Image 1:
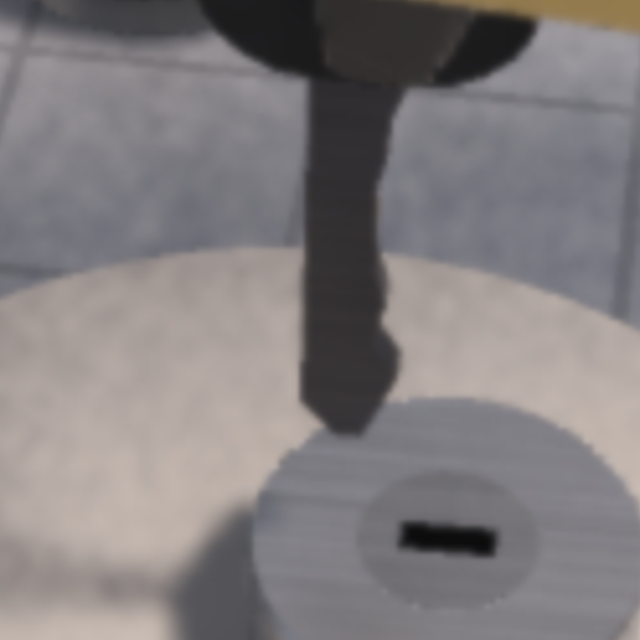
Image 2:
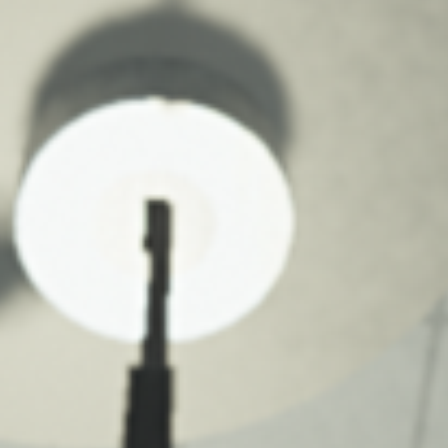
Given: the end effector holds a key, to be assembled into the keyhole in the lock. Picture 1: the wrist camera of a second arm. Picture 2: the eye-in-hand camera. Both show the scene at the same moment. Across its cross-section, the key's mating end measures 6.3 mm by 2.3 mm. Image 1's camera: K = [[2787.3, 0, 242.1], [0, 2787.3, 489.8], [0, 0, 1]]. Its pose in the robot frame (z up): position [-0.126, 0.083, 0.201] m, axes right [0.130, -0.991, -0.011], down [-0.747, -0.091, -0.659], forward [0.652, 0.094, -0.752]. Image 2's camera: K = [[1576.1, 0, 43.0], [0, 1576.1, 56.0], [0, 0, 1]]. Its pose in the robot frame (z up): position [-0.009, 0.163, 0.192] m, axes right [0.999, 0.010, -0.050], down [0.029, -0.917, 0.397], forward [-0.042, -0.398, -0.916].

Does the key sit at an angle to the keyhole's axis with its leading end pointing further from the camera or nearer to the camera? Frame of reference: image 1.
further
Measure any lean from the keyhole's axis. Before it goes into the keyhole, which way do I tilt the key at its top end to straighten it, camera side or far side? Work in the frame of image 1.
Far side
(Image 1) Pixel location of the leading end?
(348, 422)
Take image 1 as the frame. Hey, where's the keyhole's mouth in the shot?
(448, 539)
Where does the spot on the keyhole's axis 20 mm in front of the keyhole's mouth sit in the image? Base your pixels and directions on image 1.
(462, 330)
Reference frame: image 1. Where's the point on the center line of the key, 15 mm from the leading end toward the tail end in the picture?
(356, 264)
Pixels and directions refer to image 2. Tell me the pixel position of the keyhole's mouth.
(153, 225)
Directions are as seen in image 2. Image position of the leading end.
(163, 214)
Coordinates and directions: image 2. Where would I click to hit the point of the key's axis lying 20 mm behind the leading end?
(155, 344)
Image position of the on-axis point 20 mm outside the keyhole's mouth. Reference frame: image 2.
(157, 342)
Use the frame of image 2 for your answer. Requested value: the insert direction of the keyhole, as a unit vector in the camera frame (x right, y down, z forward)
[0.05, -0.40, 0.92]
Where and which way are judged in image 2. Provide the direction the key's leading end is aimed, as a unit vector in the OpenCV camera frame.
[0.10, -0.41, 0.91]
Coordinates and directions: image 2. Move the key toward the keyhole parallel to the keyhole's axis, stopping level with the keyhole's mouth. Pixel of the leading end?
(161, 162)
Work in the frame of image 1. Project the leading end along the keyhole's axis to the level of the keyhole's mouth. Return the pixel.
(346, 524)
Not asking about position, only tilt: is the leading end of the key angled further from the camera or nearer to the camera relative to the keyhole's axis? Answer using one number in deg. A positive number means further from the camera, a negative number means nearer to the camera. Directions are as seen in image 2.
-1
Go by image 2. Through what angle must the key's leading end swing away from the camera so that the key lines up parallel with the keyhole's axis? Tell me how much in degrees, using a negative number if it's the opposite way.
1
